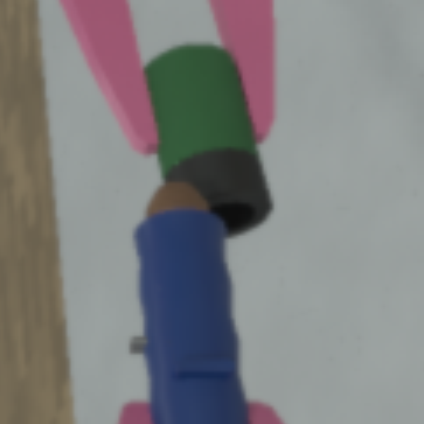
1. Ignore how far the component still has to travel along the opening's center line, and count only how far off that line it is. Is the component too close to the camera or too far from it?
Too close

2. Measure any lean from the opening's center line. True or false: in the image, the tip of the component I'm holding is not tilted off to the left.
True

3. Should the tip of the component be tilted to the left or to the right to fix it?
The tip should be tilted to the left.

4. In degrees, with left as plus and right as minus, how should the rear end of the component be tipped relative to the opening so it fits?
-6°

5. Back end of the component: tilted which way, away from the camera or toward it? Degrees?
Toward the camera, 7°

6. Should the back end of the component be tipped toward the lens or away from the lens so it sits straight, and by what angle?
Away from the lens, 7°

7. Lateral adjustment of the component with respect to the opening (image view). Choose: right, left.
Right

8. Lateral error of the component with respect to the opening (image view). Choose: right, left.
Left
